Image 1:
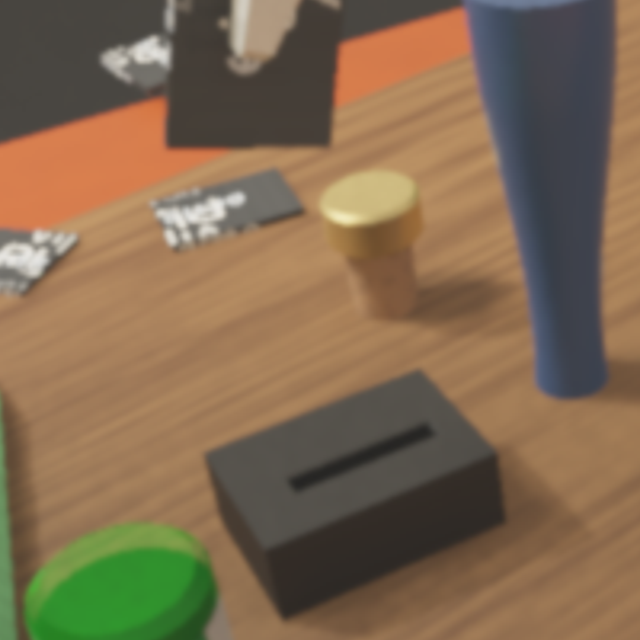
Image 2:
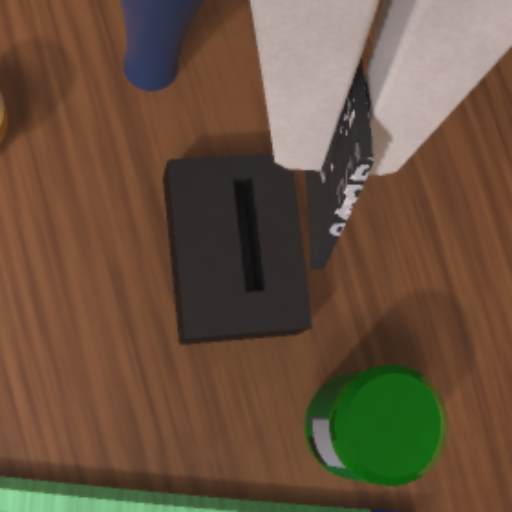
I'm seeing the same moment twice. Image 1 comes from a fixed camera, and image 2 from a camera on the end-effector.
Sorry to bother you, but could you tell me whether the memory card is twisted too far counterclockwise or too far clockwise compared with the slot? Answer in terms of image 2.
Clockwise
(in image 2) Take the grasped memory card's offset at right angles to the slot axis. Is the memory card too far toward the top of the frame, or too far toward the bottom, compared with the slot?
Too far toward the bottom
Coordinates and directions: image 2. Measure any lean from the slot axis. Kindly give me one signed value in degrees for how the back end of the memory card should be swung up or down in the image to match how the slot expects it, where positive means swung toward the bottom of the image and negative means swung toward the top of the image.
+15°
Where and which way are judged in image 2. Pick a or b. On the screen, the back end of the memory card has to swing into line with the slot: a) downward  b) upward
a
